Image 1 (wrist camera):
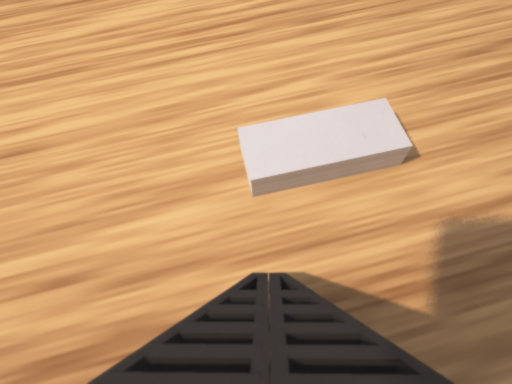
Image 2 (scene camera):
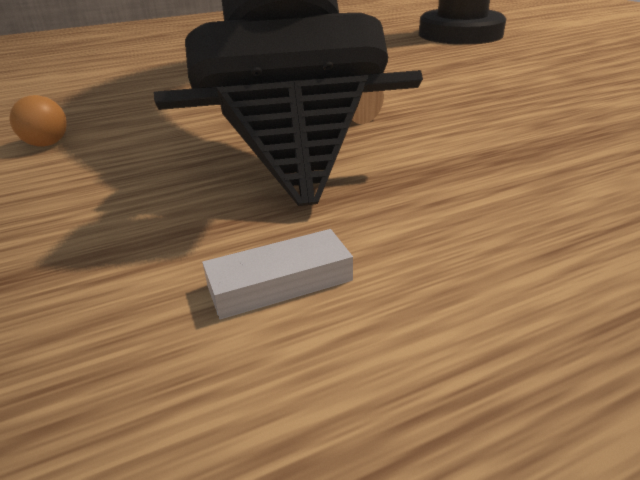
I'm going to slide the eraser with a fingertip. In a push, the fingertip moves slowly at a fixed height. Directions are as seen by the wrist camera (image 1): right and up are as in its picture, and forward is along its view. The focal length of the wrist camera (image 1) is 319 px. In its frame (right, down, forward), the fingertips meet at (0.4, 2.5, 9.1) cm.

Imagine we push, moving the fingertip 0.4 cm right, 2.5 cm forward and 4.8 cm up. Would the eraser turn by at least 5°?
Yes.

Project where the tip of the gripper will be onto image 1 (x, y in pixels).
(275, 126)

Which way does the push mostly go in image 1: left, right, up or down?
up

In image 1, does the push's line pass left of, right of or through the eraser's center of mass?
Left of it

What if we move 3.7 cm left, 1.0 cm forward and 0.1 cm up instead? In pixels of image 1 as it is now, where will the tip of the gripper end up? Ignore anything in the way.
(149, 267)

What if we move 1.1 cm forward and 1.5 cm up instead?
(267, 223)
